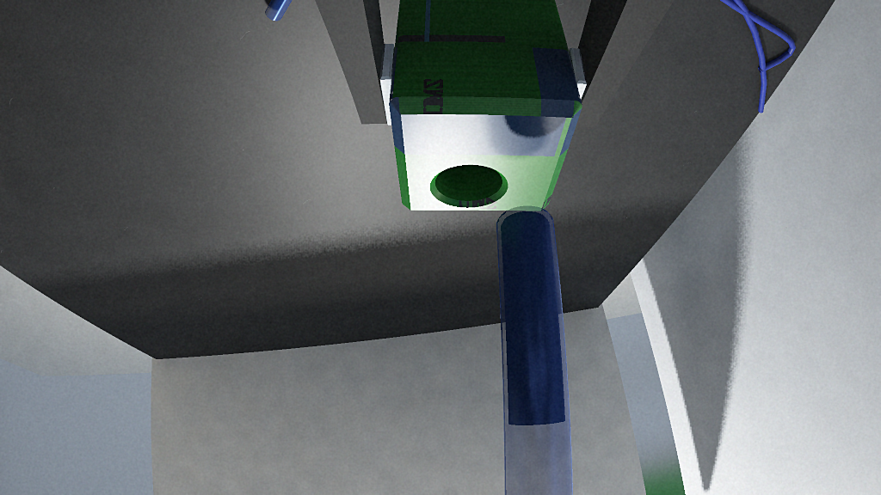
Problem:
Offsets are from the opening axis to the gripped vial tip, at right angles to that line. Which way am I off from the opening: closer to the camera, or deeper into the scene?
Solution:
Closer to the camera.

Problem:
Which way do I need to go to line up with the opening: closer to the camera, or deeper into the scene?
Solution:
Deeper into the scene.

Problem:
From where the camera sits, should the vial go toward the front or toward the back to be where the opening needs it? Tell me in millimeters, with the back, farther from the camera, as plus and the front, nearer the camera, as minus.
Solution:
+4.8 mm

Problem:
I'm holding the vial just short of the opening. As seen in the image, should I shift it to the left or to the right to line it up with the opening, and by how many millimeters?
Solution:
To the left, 11.9 mm

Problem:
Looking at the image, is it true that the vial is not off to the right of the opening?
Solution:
No

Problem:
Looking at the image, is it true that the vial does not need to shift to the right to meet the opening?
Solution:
Yes
